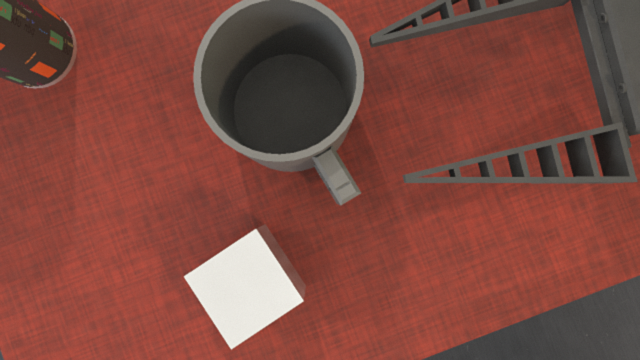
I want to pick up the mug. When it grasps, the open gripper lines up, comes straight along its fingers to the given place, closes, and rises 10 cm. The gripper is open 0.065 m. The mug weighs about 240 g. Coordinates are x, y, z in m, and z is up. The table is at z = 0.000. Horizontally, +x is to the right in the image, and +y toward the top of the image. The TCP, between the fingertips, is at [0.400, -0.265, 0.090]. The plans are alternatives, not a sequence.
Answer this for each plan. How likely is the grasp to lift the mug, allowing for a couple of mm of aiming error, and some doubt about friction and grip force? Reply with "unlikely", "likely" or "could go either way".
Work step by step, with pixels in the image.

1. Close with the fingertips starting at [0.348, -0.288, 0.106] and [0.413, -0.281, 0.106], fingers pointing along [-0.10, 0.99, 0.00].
Open fingertips: [278, 154] and [421, 140]
Their height above the table: 0.106 m
Way in: clear.
Between the pads: nothing. They close 0.006 m to the side of it.
Answer: unlikely

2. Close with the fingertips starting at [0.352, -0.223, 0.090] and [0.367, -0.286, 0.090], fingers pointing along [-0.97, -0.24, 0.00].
Open fingertips: [288, 25] and [319, 153]
Their height above the table: 0.090 m
Way in: a finger hits the mug at [327, 12].
Answer: unlikely
